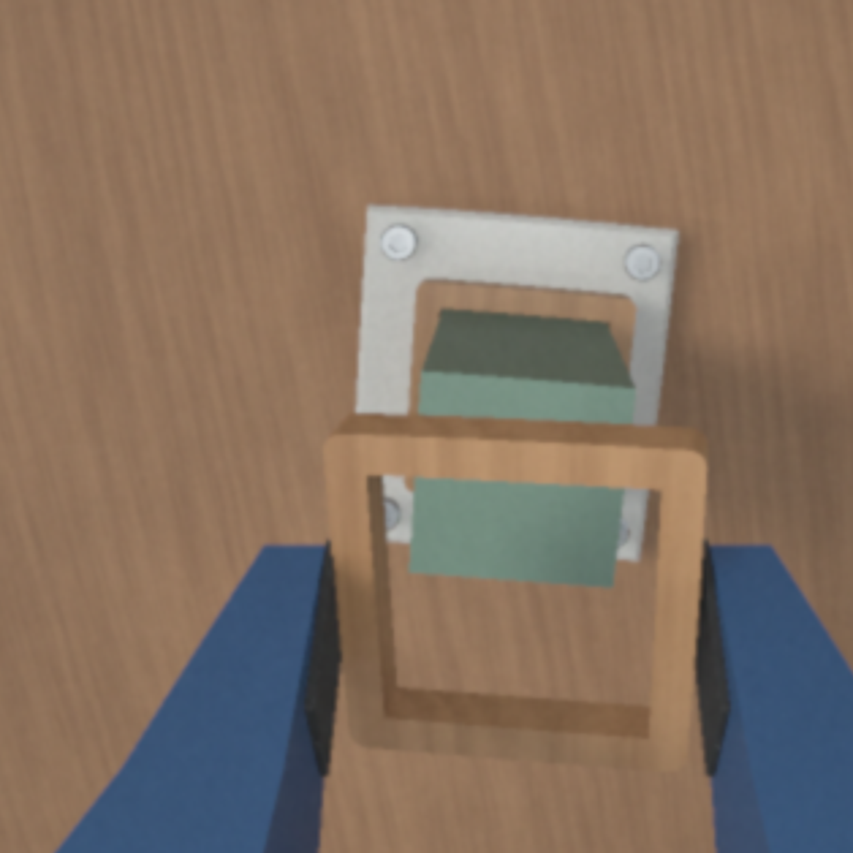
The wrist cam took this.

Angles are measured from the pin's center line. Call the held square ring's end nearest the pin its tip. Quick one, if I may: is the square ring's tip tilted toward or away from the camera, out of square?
Toward

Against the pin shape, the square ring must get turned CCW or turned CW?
CW

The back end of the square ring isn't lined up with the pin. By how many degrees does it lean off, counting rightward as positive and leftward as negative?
-9°
